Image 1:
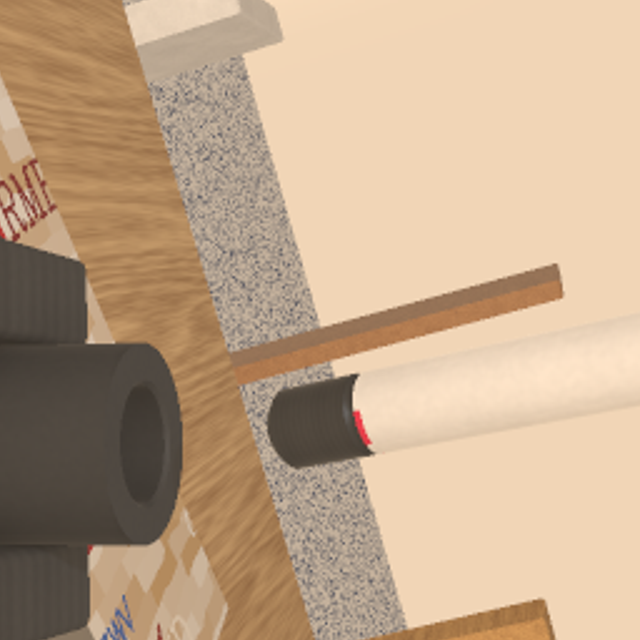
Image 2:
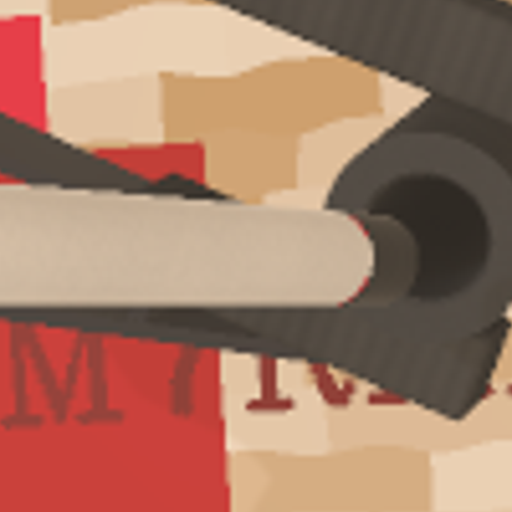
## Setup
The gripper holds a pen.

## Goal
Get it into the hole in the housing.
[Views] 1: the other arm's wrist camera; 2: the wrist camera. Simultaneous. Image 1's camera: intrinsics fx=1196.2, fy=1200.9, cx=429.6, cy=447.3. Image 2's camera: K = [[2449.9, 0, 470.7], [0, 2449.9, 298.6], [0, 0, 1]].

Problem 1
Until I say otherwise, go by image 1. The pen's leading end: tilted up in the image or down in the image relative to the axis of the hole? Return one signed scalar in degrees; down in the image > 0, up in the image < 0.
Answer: 9
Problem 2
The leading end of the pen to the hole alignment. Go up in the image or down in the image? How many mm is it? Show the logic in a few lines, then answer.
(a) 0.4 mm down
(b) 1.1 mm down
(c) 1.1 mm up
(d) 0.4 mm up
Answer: Leading end at [283, 430], hole at [146, 444]
Gap along the axis ≈ 13.6 mm
Pushed straight in, it lands at [142, 432]
Its miss has a component of 12.2 px up in the image
Scale that way ≈ 10.7 px/mm
Offset = 12.2 / 10.7 = 1.1 mm
So: b
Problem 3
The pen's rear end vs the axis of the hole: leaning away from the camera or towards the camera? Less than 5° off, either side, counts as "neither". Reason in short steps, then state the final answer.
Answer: If it were straight, the pen would be seen about 74° from end-on
It's seen about 58° from end-on
Its rear end leans 74 - 58 = 16° towards the camera, so its leading end points away from the camera
So: towards
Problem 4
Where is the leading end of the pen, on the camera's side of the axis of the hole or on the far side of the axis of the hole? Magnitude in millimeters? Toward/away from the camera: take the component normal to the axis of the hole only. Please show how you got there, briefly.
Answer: Image 1: leading end at [283, 430], hole at [146, 444]
Image 2: leading end at [382, 260], hole at [425, 238]
Let g be the gap along the axis, d the offset away from image 1's camera, and s the offset downward in image 1
s ≈ -1.1 mm
In image 1 it looks 12.2 mm out along the axis: 0.92 g + 0.38 d = 12.2
In image 2 it looks -1.4 mm across the axis (right is positive): 0.92 d + 0.38 s = -1.4
Solving: g = 13.7 mm, d = -1.1 mm
So: 1.1 mm to the camera's side
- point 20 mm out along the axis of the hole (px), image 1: [353, 442]
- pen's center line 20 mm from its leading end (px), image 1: [481, 390]
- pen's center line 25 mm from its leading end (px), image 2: [235, 253]
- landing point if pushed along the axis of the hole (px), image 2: [419, 222]
